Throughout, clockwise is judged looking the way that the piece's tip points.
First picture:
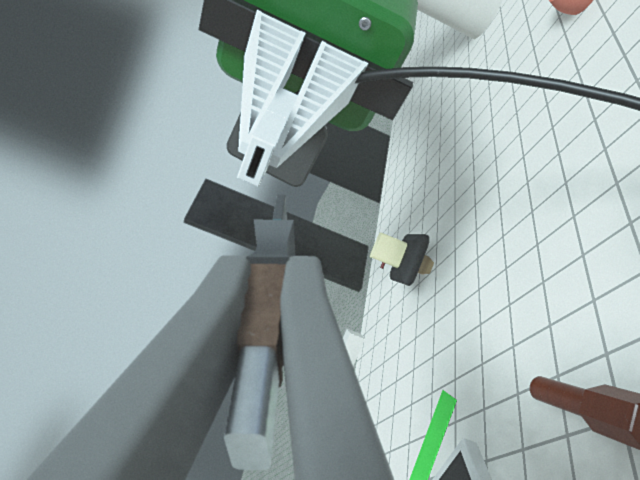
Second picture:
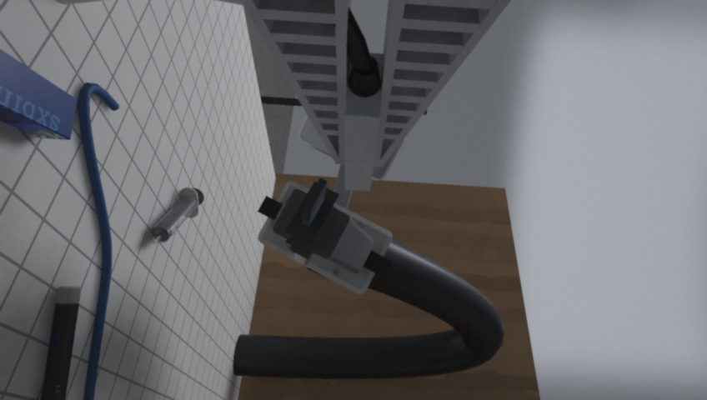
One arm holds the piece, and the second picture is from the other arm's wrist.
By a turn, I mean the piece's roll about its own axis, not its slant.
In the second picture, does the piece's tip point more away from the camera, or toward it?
toward
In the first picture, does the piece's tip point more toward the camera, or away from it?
away
